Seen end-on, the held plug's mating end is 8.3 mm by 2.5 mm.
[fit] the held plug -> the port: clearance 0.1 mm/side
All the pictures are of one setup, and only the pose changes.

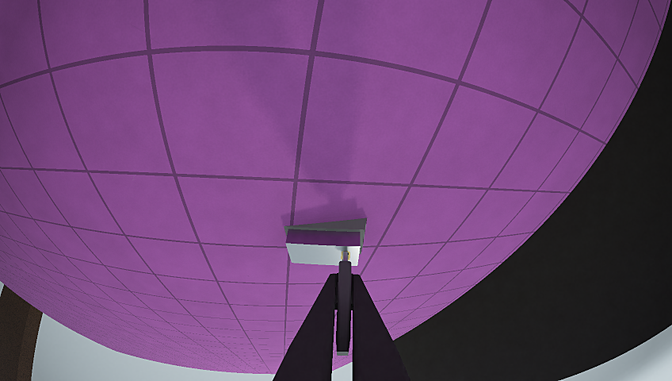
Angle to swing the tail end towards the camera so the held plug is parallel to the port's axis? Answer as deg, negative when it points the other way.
-1.6

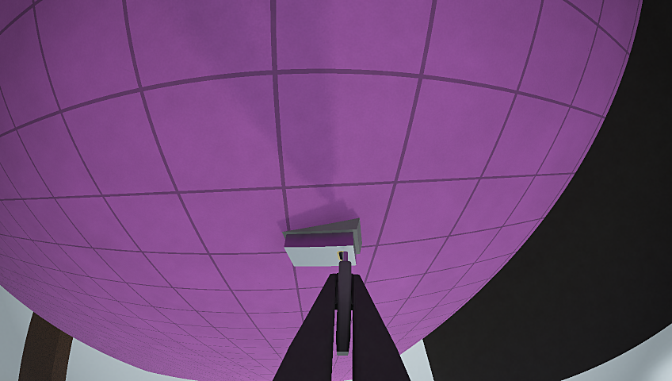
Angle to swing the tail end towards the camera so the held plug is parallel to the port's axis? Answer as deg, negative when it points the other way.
0.0

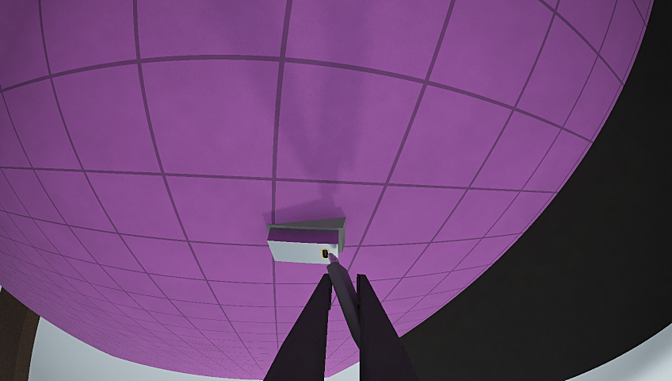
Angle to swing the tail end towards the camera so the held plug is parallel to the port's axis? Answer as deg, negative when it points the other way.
-2.0

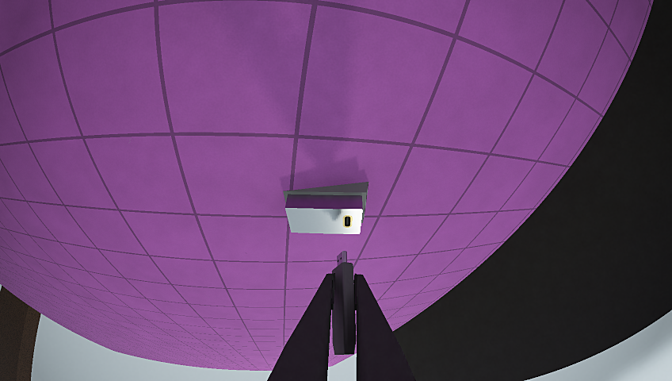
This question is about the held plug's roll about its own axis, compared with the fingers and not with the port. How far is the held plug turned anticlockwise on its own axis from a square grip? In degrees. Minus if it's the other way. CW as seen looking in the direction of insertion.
-23.6
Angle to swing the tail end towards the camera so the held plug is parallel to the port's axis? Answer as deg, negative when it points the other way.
5.7

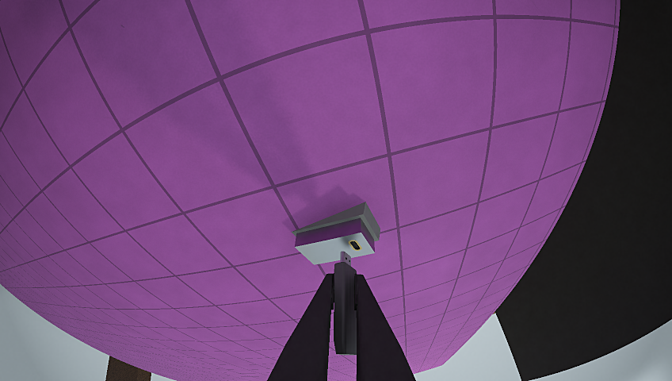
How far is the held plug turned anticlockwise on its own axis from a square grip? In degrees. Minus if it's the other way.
29.2
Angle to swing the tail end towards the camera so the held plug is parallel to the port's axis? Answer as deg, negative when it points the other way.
4.1
